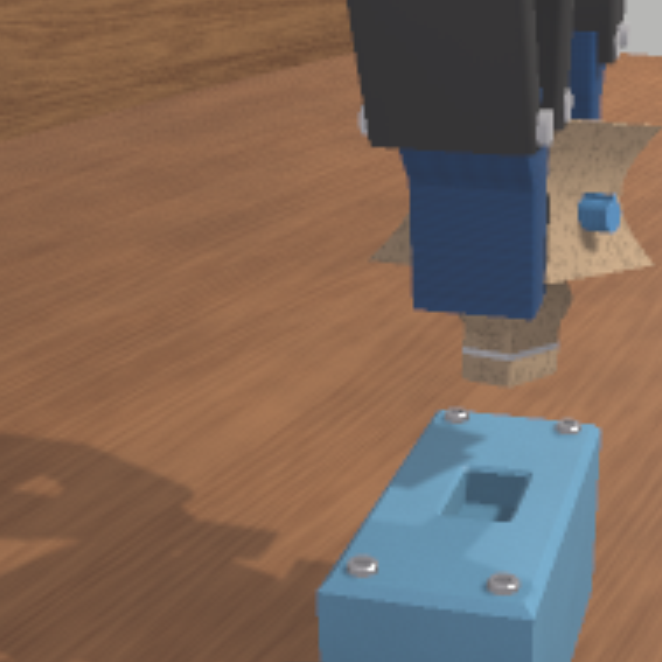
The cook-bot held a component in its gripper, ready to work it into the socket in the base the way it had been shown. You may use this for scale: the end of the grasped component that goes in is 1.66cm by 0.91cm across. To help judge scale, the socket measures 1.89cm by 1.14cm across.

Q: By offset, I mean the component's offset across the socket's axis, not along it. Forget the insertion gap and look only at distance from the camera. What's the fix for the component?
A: Move it toward the camera.

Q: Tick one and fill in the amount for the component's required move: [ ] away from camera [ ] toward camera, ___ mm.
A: Toward camera, 9.1 mm

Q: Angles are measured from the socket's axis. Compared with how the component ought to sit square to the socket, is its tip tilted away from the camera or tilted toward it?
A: Toward it

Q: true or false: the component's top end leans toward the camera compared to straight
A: false

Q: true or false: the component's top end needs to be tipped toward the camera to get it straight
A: true

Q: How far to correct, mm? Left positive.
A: 3.6 mm

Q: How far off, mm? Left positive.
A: -3.6 mm

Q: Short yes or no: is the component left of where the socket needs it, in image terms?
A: No
